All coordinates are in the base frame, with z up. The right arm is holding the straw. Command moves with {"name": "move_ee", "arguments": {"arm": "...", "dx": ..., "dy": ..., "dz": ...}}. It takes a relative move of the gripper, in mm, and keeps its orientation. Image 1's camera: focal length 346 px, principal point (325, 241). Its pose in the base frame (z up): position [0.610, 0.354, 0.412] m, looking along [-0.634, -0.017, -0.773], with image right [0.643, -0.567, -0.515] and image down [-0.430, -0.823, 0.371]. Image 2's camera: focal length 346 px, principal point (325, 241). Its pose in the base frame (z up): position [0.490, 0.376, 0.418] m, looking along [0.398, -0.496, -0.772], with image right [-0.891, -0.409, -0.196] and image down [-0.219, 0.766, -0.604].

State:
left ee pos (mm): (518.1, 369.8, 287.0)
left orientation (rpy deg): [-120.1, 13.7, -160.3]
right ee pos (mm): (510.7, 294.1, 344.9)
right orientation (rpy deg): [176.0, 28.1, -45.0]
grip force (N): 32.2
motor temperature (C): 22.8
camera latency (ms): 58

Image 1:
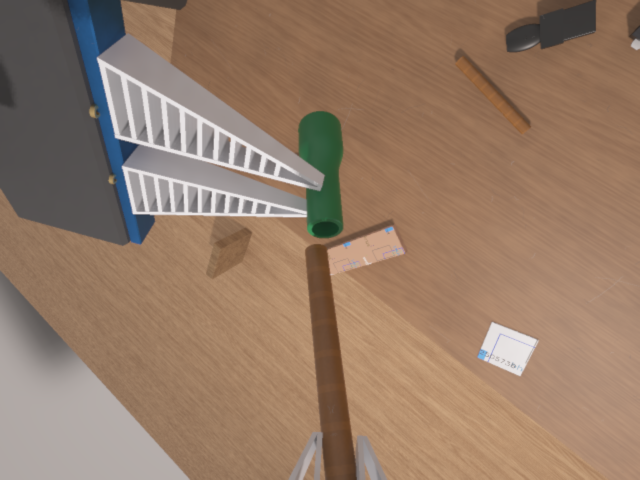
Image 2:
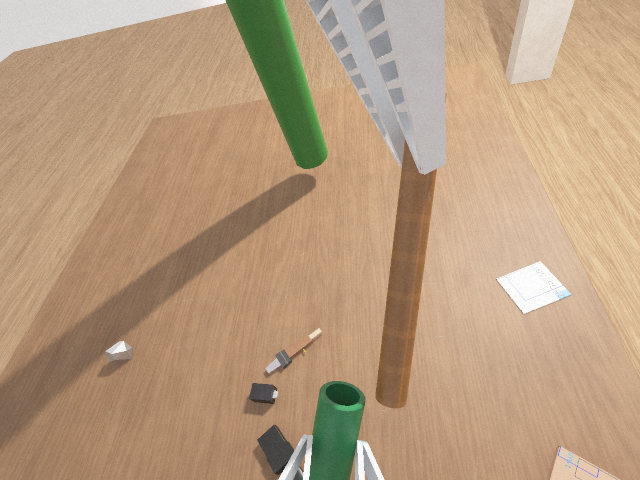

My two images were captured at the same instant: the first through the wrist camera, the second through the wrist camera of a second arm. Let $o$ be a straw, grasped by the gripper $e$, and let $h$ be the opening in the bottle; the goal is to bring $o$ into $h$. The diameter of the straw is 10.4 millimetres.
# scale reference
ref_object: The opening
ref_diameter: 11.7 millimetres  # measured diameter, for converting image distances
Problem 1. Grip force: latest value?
32.2 N
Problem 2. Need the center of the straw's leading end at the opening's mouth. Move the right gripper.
{"name": "move_ee", "arguments": {"arm": "right", "dx": 14.7, "dy": 5.4, "dz": 4.0}}
